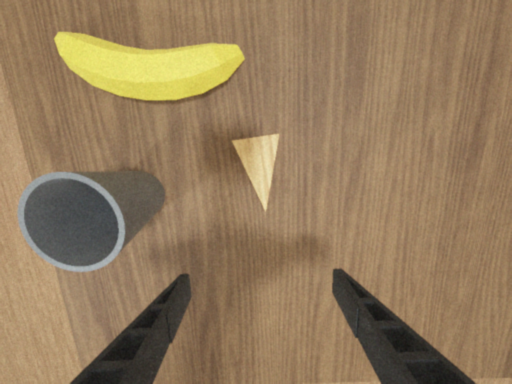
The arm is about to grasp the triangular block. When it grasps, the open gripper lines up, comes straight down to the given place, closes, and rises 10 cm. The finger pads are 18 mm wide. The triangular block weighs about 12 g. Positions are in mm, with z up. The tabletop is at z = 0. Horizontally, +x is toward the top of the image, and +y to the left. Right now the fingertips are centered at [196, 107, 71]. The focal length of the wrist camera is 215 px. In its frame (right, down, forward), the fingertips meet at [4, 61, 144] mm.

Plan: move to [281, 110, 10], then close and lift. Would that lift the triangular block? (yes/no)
yes
